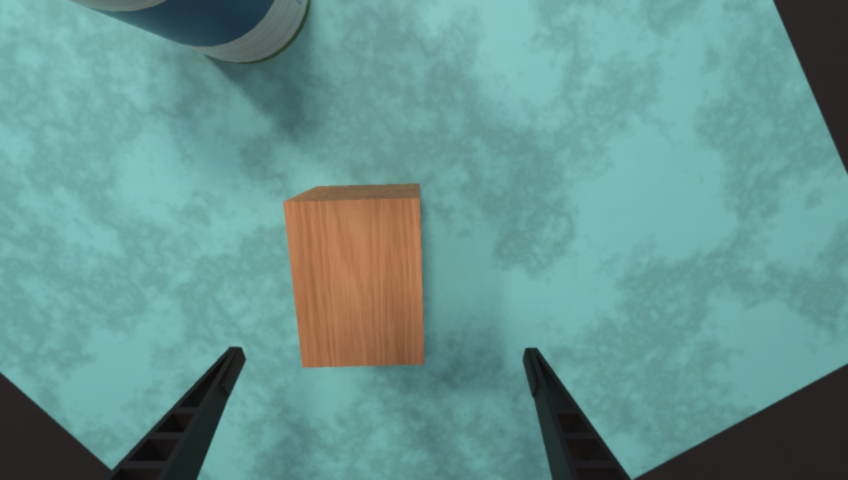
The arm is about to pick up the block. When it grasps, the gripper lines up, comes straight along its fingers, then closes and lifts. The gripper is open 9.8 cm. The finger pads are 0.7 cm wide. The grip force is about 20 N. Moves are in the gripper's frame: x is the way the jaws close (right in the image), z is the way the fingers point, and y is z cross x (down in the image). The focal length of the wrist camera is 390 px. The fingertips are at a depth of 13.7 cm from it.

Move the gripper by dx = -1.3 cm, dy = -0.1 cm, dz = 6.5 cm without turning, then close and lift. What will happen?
It's held firmly, and lifts cleanly.
